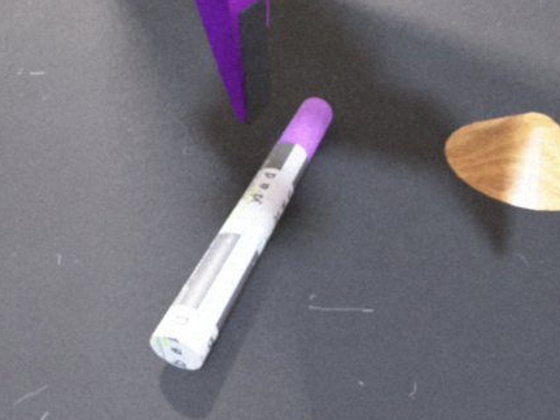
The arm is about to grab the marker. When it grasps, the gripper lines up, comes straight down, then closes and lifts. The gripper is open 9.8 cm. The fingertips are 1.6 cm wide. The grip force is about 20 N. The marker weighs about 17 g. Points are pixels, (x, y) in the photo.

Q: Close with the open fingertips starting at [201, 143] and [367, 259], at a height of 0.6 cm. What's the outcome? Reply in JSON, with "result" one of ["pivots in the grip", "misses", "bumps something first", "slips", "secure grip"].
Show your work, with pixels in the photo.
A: Way in: clear.
The fingers overlap it by 1.0 cm from their tips.
Width at the pads: 2.5 cm
Once gripped, the pads press on it head-on.
Weight: about 17 g
Center of mass: [265, 199], 0.7 cm horizontally from the middle of where it's gripped
The pads can hold that.
Answer: {"result": "secure grip"}
